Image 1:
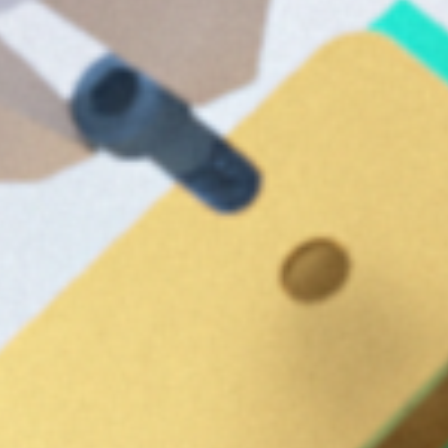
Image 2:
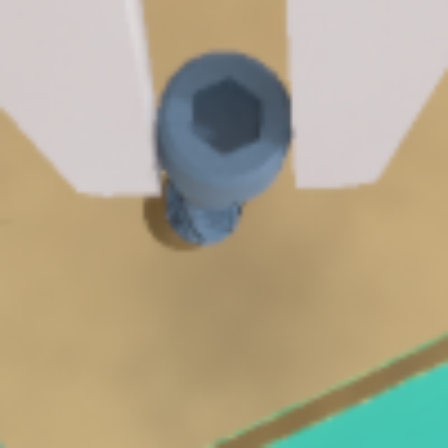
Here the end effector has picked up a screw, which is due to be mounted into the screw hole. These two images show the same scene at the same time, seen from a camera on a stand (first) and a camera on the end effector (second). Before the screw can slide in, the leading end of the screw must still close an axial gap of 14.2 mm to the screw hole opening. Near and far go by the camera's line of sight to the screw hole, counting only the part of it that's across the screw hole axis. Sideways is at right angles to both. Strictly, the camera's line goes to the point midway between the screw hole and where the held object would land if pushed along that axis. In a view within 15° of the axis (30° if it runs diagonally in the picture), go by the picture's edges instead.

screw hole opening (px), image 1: (315, 270)
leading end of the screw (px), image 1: (235, 188)
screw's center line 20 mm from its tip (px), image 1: (134, 107)
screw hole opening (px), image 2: (185, 209)
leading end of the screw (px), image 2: (202, 209)
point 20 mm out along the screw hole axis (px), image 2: (168, 138)
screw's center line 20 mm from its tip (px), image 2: (222, 132)
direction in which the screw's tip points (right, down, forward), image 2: [-0.12, 0.03, 0.99]
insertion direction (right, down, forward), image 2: [0.01, 0.03, 1.00]
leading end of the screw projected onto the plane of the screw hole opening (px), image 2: (211, 254)
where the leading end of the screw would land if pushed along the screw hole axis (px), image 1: (283, 248)

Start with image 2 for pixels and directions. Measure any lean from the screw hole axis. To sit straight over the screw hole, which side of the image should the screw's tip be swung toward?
Right

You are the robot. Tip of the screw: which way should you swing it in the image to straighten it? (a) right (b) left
a

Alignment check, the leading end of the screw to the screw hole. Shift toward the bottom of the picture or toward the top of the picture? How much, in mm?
up, 4 mm

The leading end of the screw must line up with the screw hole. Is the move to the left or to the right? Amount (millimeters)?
left, 2 mm

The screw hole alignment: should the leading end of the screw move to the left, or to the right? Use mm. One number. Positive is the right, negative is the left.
-2
